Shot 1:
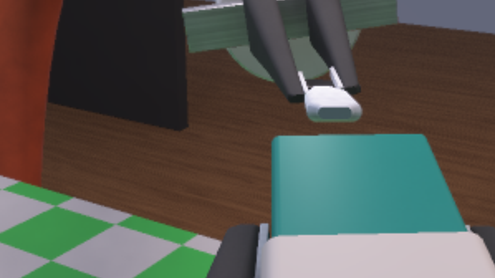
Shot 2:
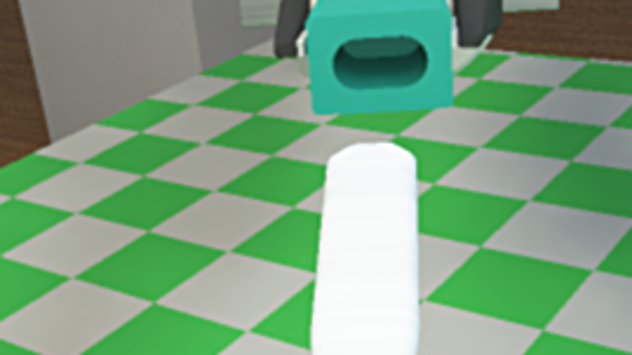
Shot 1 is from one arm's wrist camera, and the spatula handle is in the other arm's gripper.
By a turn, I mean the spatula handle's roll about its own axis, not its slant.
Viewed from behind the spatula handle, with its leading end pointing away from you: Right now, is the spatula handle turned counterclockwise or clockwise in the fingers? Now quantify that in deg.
Counterclockwise, 8.5 degrees
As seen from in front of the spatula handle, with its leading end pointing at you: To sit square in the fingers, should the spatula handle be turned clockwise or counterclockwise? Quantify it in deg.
Counterclockwise, 8.5 degrees
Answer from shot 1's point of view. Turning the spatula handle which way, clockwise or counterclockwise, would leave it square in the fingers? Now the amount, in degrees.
Counterclockwise, 8.5 degrees
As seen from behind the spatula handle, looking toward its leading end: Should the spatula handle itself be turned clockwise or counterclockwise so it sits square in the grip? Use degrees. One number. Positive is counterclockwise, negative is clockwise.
-8.5
